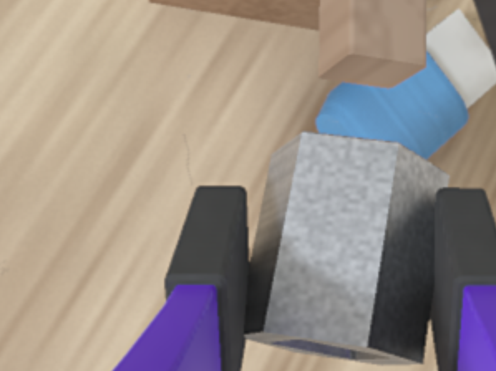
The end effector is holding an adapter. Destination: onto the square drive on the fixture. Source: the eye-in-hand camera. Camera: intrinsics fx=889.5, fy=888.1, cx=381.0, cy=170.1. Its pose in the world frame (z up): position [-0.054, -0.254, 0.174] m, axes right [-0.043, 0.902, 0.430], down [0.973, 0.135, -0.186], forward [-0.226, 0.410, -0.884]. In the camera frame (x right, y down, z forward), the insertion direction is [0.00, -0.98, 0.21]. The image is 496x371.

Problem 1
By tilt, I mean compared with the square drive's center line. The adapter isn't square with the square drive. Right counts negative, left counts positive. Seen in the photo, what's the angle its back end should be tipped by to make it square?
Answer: -8.8°
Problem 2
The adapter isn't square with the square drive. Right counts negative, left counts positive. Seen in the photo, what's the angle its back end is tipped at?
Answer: 8.8°
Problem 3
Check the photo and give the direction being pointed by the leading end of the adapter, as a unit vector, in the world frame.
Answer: [-0.99, 0.13, -0.02]
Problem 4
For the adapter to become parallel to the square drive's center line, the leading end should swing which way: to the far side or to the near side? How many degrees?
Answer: 5.2° to the near side
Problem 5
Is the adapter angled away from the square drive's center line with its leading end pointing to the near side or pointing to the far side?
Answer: Far side
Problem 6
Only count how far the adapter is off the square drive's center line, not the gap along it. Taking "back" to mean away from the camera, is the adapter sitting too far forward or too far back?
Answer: too far forward
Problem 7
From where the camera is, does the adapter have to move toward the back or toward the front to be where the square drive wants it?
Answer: back
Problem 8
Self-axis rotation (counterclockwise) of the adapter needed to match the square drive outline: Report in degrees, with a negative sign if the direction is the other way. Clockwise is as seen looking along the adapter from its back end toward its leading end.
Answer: -0.8
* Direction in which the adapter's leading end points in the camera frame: [0.15, -0.94, 0.29]
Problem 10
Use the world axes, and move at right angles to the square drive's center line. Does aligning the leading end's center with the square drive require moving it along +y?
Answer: Yes
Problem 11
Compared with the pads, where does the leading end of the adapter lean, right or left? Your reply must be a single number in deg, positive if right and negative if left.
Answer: 9.0
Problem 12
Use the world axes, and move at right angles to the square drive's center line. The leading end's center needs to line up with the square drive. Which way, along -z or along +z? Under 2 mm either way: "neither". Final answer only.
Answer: -z
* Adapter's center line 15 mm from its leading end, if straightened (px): (359, 269)
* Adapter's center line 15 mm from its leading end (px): (342, 266)
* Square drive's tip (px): (371, 72)
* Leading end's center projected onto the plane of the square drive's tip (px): (360, 60)
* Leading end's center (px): (359, 162)
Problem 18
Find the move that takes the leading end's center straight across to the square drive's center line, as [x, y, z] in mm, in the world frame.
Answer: [-0.2, 3.8, -4.3]
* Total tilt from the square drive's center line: 10.2°
